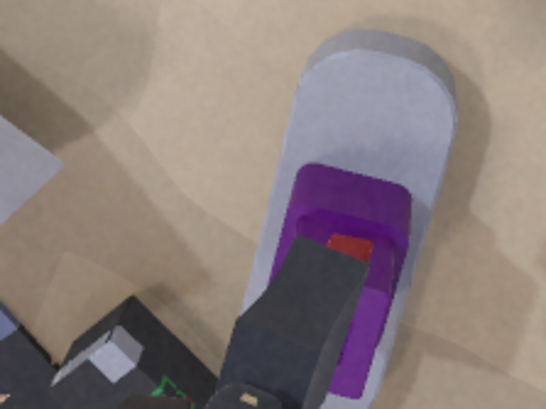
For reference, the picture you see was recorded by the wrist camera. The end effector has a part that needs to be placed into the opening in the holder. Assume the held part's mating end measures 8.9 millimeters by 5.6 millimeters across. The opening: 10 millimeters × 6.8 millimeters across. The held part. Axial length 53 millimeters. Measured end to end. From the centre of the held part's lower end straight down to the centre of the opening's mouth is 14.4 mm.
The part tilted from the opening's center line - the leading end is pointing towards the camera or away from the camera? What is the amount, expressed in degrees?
1° away
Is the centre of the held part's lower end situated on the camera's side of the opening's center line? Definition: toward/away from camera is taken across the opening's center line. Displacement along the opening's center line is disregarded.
yes
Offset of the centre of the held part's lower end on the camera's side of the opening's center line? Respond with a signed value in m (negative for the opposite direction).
0.021
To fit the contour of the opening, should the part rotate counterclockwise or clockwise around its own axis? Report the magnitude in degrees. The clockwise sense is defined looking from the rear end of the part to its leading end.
2° counterclockwise
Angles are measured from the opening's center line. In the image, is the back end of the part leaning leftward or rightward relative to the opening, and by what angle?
Leftward, 11°
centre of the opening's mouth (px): (323, 336)
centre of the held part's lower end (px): (345, 261)
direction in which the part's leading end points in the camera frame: [0.33, -0.32, 0.89]
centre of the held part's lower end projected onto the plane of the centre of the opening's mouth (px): (353, 213)
